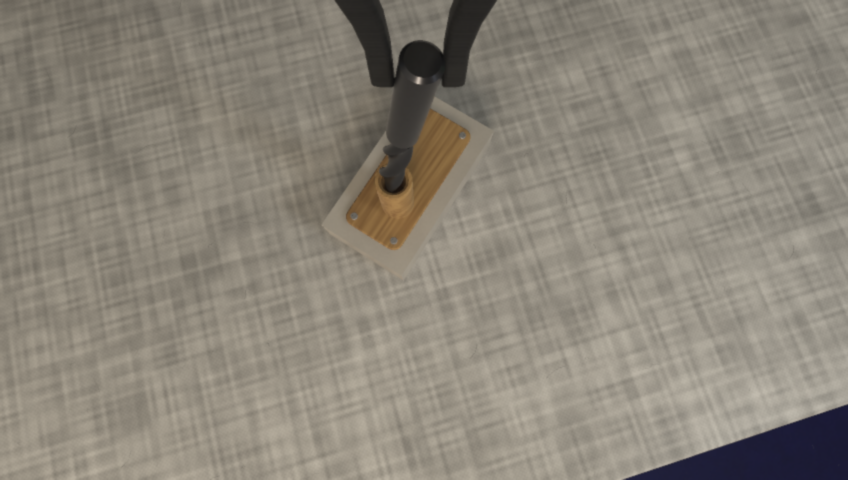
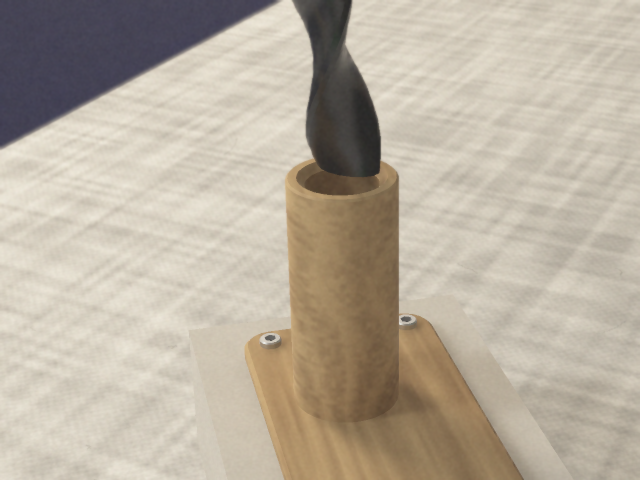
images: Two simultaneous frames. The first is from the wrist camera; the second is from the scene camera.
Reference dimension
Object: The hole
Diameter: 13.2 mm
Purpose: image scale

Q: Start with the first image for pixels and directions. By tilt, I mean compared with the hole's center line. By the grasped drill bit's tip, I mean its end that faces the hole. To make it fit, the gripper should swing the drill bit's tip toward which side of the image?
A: Right
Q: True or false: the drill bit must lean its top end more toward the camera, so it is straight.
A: False
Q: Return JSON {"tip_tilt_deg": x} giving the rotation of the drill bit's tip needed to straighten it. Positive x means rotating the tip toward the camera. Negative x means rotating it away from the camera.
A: {"tip_tilt_deg": 4.2}
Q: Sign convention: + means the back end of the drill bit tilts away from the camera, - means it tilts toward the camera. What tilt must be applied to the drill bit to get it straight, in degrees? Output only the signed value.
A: +4.2
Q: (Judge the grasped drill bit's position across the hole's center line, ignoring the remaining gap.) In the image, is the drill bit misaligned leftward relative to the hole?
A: Yes
